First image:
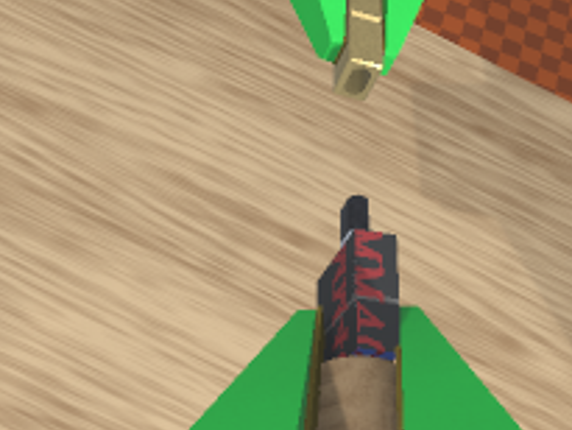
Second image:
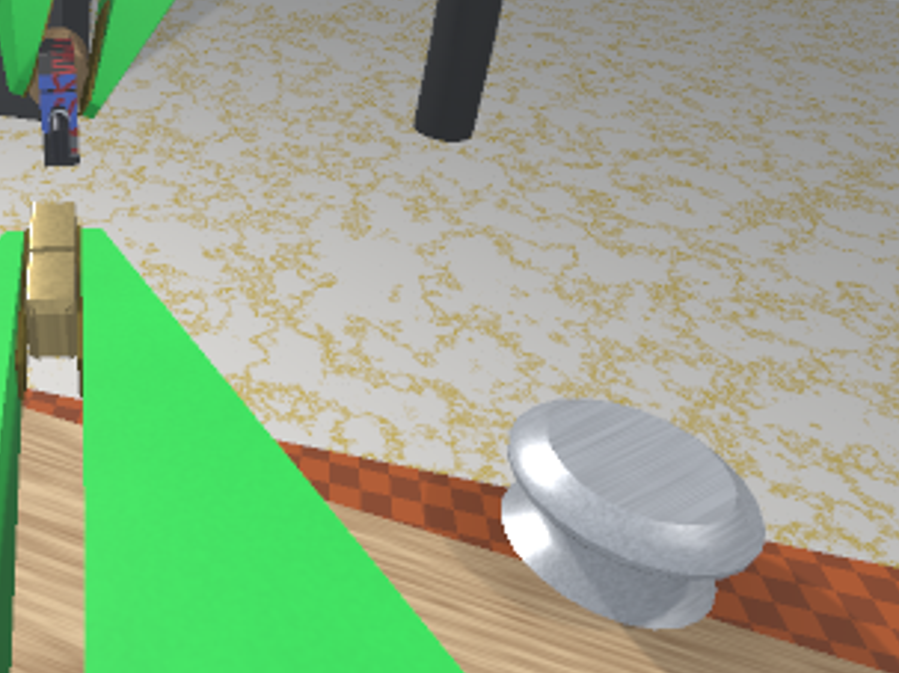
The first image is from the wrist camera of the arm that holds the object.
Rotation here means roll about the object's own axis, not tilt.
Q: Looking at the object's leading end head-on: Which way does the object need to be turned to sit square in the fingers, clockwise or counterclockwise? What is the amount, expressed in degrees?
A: Clockwise, 23°

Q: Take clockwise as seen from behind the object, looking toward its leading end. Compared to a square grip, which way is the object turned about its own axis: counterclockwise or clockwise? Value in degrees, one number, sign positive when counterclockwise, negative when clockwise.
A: -23

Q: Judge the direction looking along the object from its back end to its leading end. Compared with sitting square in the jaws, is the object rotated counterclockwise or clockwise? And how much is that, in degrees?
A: Clockwise, 23°
